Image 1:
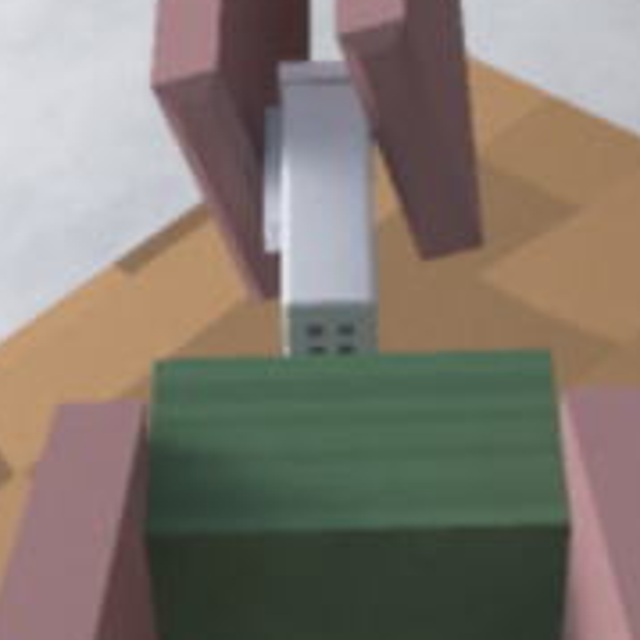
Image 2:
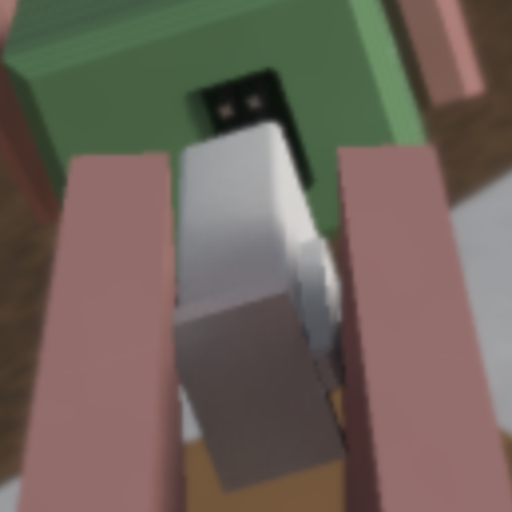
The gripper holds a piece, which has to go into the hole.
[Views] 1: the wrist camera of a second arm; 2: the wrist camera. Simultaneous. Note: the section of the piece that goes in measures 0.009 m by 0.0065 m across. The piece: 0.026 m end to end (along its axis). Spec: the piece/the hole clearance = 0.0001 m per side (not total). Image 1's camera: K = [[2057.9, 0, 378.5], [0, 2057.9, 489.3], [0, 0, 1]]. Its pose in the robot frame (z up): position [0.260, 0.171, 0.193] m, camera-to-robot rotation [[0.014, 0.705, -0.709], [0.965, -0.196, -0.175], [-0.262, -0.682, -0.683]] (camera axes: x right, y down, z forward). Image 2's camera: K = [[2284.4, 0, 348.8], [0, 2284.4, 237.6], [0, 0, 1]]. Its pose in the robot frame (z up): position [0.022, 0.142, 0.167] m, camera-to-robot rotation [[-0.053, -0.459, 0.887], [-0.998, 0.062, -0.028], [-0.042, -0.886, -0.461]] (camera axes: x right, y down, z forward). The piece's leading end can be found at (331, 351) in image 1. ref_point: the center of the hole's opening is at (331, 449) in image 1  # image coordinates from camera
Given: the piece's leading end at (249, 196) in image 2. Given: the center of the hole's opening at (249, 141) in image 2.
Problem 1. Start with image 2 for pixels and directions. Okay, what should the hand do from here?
It's lined up and straight, so push it straight in.

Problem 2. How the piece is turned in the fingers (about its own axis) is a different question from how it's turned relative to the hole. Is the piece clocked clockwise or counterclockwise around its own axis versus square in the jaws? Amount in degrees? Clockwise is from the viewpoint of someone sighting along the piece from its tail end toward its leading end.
Counterclockwise, 16°

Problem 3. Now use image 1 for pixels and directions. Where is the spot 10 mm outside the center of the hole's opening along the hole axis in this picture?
(330, 345)

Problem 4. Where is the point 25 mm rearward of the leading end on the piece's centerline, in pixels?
(327, 128)

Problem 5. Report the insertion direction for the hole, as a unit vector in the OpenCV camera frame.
[0.03, 0.74, -0.67]

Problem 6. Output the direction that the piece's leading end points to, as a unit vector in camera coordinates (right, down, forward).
[0.03, 0.74, -0.67]

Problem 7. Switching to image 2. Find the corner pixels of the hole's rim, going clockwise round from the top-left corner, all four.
(179, 95), (275, 65), (317, 186), (223, 215)

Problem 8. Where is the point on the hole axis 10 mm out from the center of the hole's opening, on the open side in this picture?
(251, 200)

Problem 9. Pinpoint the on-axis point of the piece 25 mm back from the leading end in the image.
(254, 381)

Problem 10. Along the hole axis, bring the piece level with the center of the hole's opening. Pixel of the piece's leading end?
(247, 141)

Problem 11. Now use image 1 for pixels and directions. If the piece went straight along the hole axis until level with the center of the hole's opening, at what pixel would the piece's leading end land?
(333, 449)
